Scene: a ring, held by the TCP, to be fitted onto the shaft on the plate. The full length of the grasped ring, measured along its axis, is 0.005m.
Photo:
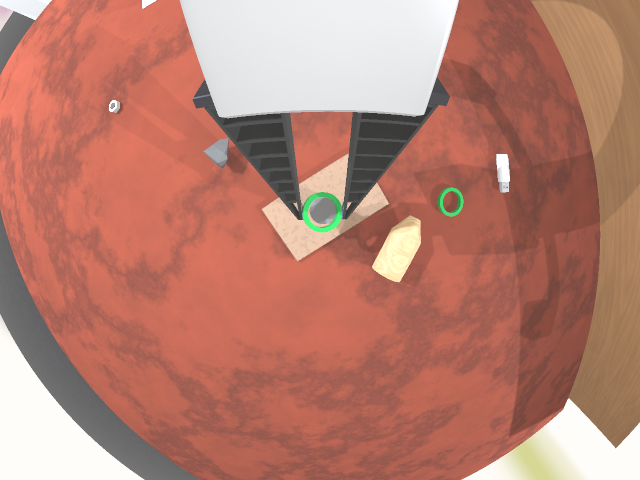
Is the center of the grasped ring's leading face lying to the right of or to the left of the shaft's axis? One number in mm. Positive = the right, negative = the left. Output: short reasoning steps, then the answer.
Leading end at (321, 211), shaft at (323, 210)
Gap along the axis ≈ 5.5 mm
Pushed straight on, it lands at (321, 211)
Its miss has a component of 2.1 px to the left
Scale that way ≈ 1.33 px/mm
Offset = 2.1 / 1.33 = 1.6 mm
Answer: -1.6
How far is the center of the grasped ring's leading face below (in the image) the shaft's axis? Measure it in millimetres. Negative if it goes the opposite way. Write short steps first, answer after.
Leading end at (321, 211), shaft at (323, 210)
Gap along the axis ≈ 5.5 mm
Pushed straight on, it lands at (321, 211)
Its miss has a component of 0.1 px toward the bottom of the picture
Scale that way ≈ 1.32 px/mm
Offset = 0.1 / 1.32 = 0.1 mm
Answer: 0.1
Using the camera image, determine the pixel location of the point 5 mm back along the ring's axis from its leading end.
(323, 212)
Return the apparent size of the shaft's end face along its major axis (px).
27
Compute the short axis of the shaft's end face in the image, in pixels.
26
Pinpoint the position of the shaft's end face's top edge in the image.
(323, 197)
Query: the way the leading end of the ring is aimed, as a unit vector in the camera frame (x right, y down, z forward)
[-0.25, -0.19, 0.95]
